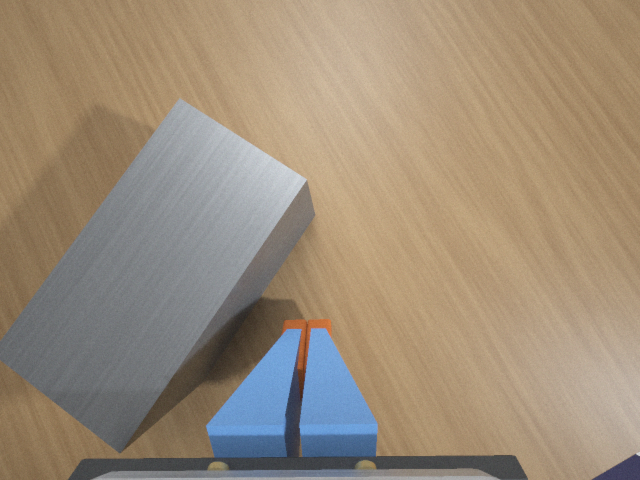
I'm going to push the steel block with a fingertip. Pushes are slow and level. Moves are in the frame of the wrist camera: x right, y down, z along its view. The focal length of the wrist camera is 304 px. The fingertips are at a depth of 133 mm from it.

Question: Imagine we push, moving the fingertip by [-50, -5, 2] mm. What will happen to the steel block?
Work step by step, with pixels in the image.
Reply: The push goes from [308, 334] to [196, 320].
In the image, it goes mostly left.
The center of mass is at [193, 267]. Projected to the push's height, it's at [211, 267].
The push's line passes below the center of mass.
Pushing left, below the center of mass, turns it clockwise.
Answer: It slides, and turns clockwise by about 30° (seen from above).
